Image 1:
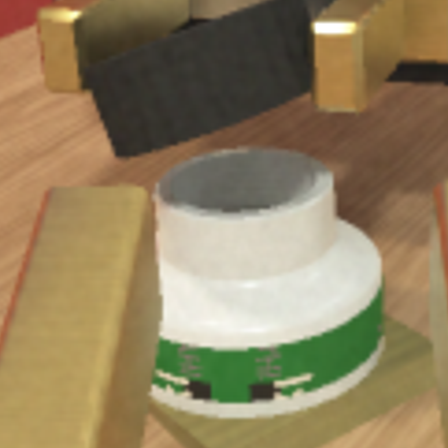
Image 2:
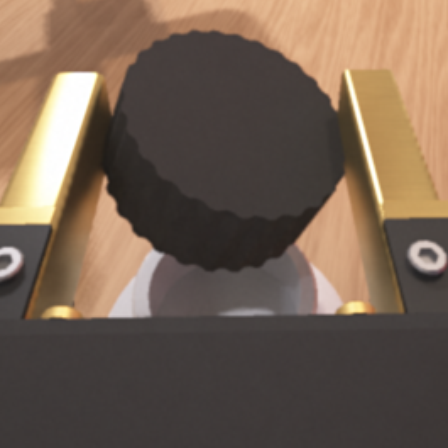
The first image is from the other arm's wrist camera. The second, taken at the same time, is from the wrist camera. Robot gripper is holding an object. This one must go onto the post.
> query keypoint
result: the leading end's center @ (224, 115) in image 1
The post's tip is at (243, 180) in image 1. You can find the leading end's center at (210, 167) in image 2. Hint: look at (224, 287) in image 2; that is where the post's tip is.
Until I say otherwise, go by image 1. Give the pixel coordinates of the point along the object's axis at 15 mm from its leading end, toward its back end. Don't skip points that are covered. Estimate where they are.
(199, 50)
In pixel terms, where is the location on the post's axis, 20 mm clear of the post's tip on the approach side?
(238, 100)
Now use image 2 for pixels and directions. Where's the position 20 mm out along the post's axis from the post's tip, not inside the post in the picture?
(221, 229)
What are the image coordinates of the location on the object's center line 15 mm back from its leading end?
(232, 126)
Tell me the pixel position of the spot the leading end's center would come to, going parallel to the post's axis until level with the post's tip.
(214, 231)
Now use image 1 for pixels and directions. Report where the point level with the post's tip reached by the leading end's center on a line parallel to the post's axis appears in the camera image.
(231, 209)
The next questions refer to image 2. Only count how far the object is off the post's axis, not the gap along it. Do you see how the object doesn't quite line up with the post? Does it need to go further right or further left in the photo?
It needs to go further right.
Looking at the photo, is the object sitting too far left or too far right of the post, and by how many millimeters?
Too far left, 1.7 mm
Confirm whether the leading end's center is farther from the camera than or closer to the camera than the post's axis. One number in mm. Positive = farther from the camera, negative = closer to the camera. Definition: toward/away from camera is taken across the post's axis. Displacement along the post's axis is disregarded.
15.7
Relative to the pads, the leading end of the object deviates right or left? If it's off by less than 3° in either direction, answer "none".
Left
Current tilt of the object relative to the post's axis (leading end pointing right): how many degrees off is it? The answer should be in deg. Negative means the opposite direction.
-20
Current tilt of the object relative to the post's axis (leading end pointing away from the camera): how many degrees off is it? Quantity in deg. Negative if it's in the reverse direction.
9
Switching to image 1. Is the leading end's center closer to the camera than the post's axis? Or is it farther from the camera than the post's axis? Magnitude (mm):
Closer, 15.4 mm
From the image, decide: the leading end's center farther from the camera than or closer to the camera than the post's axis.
Closer
